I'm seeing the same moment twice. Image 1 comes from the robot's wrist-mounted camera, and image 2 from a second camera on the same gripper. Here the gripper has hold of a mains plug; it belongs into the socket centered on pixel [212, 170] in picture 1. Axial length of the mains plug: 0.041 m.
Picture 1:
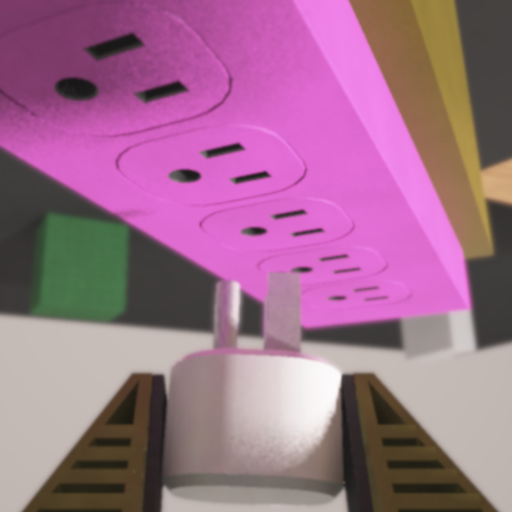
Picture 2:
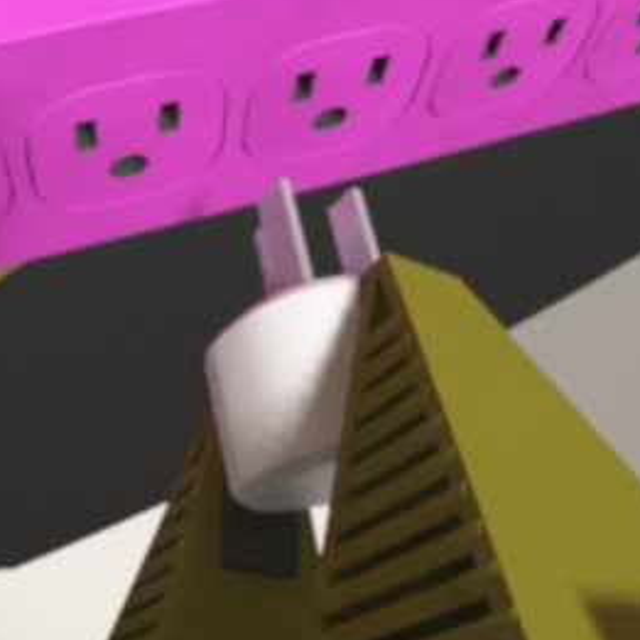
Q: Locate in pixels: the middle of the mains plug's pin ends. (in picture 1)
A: (256, 284)
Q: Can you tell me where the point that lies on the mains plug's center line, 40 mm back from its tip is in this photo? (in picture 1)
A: (251, 489)
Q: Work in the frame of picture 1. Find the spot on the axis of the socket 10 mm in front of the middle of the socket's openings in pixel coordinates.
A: (212, 219)
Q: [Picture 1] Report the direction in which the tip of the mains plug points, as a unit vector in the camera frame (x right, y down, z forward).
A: [0.05, -0.89, 0.46]
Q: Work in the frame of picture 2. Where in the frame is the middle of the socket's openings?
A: (128, 146)
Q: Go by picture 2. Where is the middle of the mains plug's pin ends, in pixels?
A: (289, 210)
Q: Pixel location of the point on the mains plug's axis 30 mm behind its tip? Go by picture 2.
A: (336, 401)
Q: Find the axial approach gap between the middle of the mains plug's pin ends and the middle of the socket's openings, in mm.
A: 17 mm
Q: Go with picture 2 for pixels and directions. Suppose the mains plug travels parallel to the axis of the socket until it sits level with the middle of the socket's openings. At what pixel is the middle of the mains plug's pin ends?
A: (251, 116)
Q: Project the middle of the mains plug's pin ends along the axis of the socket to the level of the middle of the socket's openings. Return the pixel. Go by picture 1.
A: (254, 205)
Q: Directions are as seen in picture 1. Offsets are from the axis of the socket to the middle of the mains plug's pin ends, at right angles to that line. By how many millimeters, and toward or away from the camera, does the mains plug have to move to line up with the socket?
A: 18 mm toward the camera.
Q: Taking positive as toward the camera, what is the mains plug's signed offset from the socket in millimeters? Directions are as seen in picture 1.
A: -18 mm
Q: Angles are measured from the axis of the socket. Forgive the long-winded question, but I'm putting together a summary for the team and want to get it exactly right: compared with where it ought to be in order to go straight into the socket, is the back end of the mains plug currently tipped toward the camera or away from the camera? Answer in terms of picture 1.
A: Toward
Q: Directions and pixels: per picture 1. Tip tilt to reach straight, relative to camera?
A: 7° toward the camera.
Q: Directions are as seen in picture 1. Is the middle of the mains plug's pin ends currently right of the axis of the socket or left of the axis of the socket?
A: right
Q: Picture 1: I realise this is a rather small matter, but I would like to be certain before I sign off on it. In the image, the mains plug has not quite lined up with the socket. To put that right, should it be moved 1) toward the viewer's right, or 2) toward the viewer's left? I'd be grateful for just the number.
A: 2
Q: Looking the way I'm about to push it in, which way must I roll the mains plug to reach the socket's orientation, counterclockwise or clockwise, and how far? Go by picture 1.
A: Counterclockwise, 25°.
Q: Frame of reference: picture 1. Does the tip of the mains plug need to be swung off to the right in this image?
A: No.
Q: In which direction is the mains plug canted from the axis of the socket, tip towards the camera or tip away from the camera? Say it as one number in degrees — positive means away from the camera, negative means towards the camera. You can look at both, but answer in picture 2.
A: 2
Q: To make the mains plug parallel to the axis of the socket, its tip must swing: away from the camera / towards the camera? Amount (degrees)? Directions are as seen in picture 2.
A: towards, 2°
